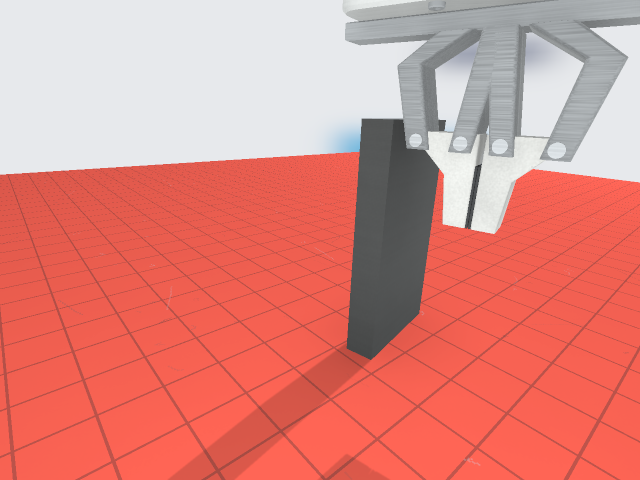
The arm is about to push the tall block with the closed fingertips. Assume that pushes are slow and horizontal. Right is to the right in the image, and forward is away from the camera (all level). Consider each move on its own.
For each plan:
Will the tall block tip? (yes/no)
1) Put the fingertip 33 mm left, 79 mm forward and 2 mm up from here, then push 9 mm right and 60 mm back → yes
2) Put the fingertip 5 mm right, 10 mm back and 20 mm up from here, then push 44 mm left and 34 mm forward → yes
